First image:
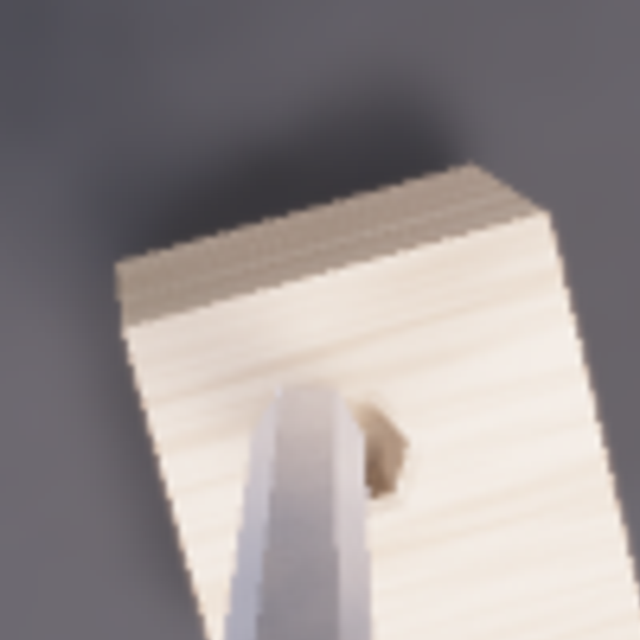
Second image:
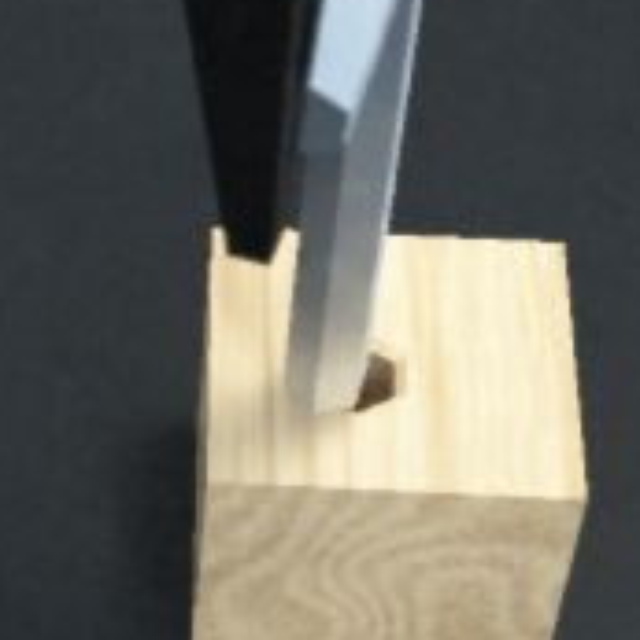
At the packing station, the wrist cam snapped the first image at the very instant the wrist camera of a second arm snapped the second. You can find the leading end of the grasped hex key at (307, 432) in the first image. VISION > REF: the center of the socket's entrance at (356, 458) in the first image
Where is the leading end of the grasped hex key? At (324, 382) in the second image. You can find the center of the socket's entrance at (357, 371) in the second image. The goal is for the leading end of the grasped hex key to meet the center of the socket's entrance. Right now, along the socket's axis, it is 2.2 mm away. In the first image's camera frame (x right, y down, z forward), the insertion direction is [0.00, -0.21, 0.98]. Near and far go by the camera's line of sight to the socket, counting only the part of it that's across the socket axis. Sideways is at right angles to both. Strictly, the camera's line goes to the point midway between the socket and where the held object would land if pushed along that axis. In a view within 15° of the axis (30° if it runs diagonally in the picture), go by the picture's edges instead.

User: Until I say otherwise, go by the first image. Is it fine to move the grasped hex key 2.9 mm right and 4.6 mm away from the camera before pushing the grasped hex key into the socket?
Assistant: Not yet. Swing the grasped hex key's back end 6° right, pivoting on its tip. Turn it 16° counterclockwise, as seen from its back end. Then make that move, and slide it straight in.
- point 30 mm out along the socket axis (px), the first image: (404, 552)
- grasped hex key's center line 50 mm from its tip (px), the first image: (299, 615)
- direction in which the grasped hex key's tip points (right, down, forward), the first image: [0.12, -0.23, 0.97]
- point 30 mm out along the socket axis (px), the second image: (382, 194)
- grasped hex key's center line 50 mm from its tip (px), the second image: (358, 111)
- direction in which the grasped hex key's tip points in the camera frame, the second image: [0.02, 0.57, 0.82]
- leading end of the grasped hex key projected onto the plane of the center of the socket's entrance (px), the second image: (322, 394)
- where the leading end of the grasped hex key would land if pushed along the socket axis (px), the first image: (305, 427)
